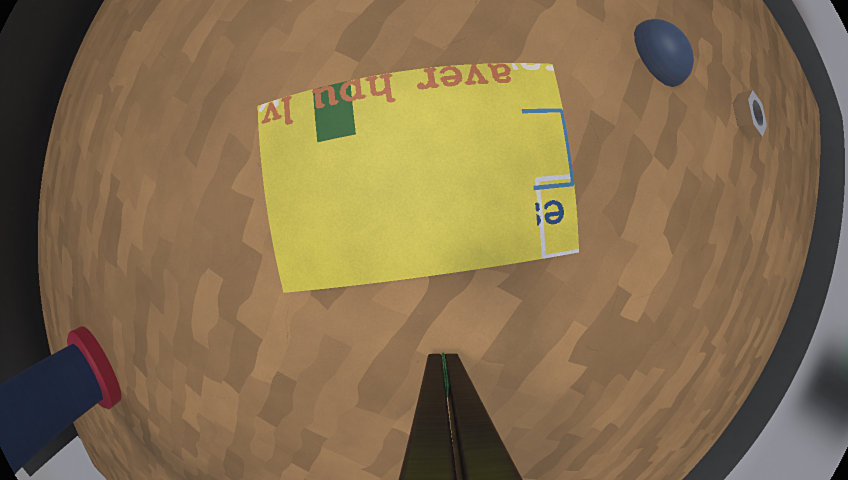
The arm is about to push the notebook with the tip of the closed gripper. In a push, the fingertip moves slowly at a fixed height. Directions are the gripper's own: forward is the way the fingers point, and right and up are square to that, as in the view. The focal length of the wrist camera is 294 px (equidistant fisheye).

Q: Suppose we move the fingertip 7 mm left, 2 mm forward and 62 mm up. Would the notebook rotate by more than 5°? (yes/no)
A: no
